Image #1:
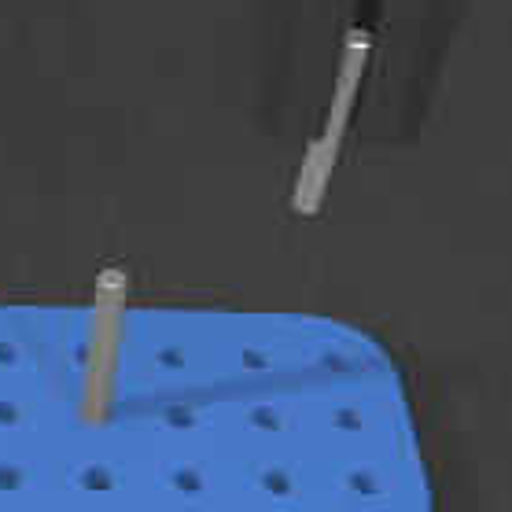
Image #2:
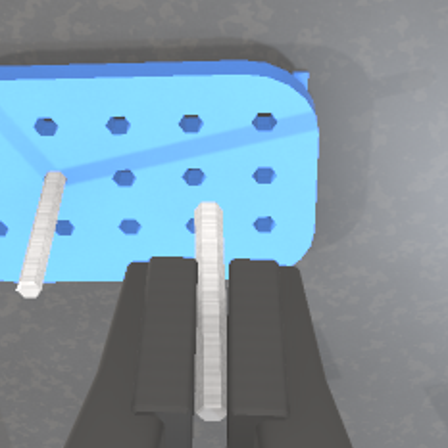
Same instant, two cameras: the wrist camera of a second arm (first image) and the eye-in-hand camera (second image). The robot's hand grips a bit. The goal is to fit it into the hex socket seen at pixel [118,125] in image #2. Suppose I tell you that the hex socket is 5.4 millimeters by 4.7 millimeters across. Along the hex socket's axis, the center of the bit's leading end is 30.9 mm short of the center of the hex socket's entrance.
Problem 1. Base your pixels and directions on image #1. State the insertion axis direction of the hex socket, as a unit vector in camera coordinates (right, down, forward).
[-0.04, 0.71, 0.70]
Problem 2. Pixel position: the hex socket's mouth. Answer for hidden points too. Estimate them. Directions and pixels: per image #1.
(172, 356)
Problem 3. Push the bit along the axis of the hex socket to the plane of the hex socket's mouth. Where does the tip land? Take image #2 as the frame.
(209, 102)
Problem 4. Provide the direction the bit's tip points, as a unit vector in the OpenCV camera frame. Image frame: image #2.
[0.00, -0.64, 0.76]
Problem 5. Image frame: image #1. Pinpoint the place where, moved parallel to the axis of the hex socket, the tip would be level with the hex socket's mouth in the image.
(272, 338)
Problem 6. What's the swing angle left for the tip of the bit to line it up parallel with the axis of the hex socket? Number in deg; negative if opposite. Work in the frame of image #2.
-2.0
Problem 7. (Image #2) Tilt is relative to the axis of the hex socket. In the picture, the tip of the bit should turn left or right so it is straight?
right
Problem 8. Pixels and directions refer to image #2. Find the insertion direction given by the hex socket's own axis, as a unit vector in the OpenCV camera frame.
[0.03, -0.55, 0.84]
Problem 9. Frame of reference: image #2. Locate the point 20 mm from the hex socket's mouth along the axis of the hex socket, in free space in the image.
(107, 191)
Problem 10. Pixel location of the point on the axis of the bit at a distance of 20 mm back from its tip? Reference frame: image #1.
(333, 117)
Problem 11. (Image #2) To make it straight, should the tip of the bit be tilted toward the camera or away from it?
The tip should be tilted 6.8° away from the camera.
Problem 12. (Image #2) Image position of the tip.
(208, 208)
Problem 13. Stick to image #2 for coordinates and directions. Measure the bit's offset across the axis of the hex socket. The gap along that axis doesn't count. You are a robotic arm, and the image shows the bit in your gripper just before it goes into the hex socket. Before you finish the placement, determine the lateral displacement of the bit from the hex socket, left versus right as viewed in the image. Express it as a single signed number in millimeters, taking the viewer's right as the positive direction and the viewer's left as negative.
+18 mm
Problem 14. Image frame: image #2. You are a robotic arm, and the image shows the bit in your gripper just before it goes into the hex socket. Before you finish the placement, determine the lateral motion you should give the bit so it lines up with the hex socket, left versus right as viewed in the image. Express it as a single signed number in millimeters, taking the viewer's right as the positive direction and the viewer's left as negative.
-18 mm
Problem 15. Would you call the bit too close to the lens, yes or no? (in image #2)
Yes
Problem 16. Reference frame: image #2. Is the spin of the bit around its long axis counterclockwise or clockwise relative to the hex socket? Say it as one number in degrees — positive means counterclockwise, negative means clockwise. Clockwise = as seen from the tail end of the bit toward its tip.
-2.7
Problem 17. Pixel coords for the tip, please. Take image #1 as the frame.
(305, 205)
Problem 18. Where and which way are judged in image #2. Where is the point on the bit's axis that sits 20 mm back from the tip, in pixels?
(210, 310)
